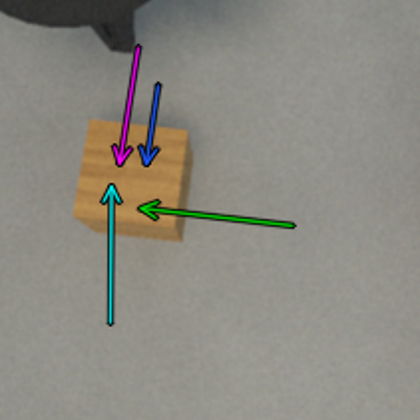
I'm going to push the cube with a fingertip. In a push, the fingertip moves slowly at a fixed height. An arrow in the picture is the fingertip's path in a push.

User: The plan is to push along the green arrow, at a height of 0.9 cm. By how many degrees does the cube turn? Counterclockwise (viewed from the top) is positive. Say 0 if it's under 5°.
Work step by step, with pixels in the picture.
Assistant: The push goes from (292, 225) to (141, 208).
In the picture, it goes mostly left.
The center of mass is at (138, 184). Projected to the push's height, it's at (141, 189).
The push's line passes below the center of mass.
Pushing left, below the center of mass, turns it clockwise.
Answer: -20
